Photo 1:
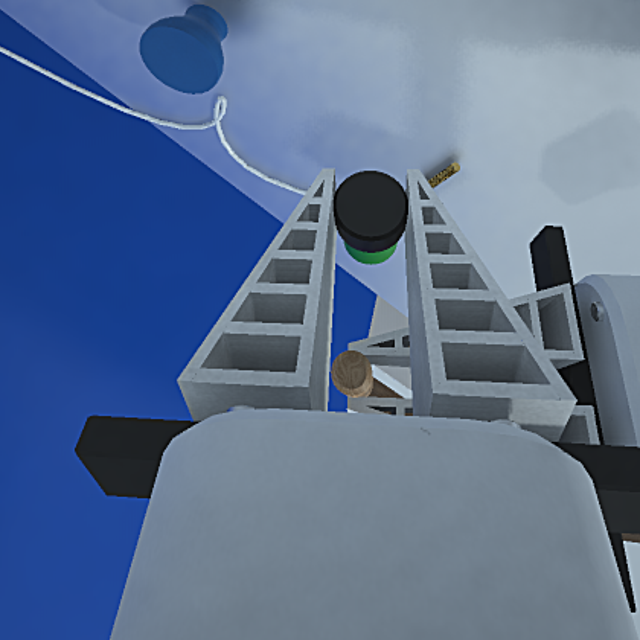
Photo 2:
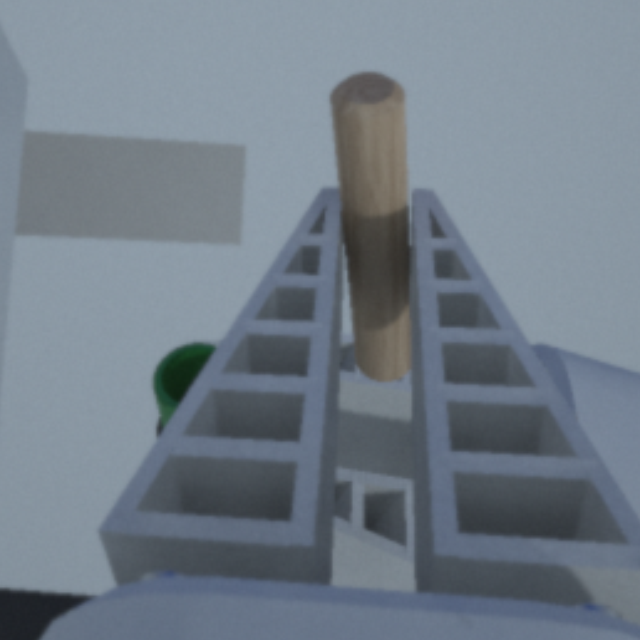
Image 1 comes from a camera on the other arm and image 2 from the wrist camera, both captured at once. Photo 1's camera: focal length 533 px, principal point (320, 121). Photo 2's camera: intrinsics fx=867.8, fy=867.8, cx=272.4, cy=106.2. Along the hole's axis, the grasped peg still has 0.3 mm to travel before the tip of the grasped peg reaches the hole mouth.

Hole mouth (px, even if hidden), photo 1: (370, 238)
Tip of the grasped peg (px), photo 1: (351, 372)
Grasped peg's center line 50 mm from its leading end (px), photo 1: (357, 382)
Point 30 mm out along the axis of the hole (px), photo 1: (370, 269)
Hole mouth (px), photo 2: (193, 375)
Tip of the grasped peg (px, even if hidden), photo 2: (384, 362)
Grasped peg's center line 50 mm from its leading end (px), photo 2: (370, 145)
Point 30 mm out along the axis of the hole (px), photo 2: (170, 259)
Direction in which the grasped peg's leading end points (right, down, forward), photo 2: [0.12, 0.79, 0.61]
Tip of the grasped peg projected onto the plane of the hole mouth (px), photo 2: (384, 363)
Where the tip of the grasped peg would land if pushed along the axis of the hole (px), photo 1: (351, 372)
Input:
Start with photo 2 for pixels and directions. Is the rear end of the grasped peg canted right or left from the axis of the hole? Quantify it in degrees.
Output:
Left, 3°
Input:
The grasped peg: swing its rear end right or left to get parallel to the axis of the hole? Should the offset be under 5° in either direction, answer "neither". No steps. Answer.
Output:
neither
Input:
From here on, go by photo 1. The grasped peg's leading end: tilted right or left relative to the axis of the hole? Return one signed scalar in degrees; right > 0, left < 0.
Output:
-1
